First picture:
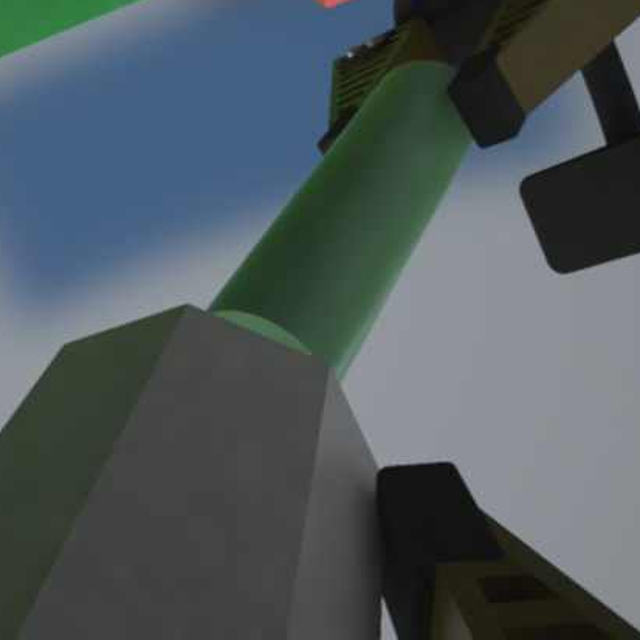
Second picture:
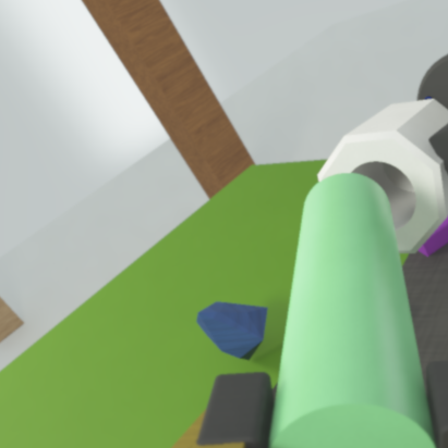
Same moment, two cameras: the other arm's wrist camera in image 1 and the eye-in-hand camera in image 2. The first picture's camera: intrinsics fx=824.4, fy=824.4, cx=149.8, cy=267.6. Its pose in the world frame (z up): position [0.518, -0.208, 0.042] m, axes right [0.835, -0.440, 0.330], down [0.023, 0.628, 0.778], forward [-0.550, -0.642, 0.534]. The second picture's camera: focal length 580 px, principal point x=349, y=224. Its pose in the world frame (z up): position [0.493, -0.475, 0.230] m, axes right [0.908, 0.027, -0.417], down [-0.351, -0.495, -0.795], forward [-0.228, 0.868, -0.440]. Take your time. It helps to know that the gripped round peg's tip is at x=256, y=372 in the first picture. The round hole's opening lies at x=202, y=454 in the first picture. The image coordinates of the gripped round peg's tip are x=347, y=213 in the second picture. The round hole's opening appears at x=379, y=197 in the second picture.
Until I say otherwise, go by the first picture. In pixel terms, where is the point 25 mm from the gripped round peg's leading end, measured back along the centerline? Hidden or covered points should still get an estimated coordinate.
x=308, y=292
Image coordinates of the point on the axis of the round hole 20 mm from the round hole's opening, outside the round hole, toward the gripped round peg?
x=228, y=383
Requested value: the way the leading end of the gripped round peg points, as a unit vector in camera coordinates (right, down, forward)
[-0.51, 0.58, -0.63]
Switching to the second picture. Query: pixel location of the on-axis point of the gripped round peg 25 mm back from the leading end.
x=347, y=248
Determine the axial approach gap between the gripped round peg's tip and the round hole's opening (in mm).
32.6
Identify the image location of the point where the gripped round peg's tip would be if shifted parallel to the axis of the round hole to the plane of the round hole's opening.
x=377, y=183
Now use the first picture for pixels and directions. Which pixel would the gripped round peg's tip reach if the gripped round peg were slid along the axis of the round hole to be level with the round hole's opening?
x=221, y=484
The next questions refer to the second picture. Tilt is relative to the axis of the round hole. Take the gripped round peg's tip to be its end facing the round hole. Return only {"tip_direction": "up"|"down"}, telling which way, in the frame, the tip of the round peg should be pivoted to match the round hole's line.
{"tip_direction": "down"}
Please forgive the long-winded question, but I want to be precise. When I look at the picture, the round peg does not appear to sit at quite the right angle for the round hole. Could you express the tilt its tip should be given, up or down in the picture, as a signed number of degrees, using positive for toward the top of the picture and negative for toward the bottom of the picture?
-2°
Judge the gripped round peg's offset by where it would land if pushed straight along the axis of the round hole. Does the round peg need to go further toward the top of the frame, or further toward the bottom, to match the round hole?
Further toward the bottom
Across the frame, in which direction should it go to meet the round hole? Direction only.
right
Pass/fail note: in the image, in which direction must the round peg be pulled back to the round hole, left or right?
Right
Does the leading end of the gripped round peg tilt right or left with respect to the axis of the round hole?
left
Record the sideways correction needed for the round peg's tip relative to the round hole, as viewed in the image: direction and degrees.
Right, 21°
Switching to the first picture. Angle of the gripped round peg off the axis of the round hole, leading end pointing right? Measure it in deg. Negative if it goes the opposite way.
-12
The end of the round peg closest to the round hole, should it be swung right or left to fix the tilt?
It should be swung right.
